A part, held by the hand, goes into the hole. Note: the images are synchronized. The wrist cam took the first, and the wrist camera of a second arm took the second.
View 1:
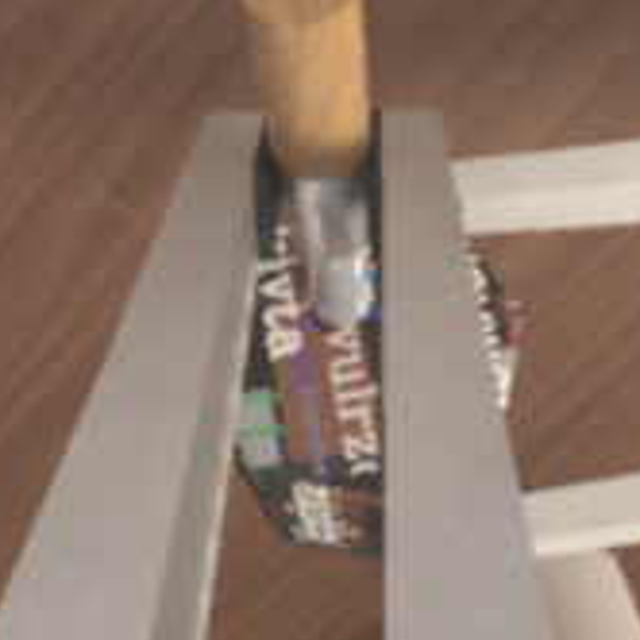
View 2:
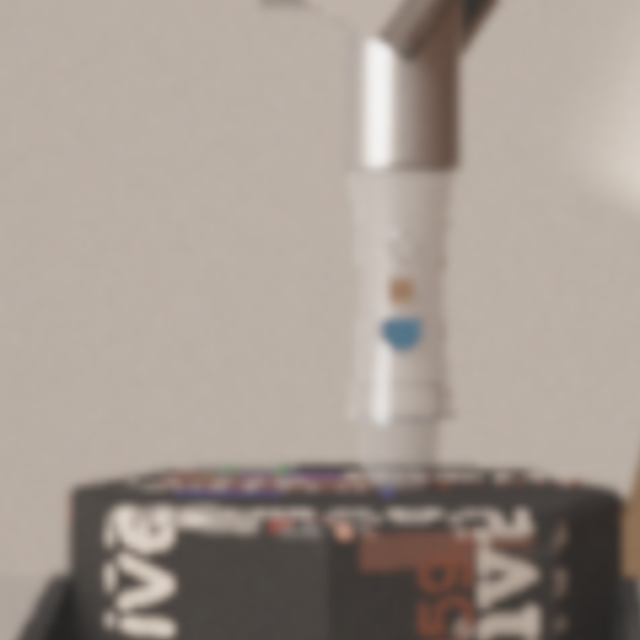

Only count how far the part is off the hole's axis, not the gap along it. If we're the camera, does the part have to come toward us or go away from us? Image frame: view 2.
away from us
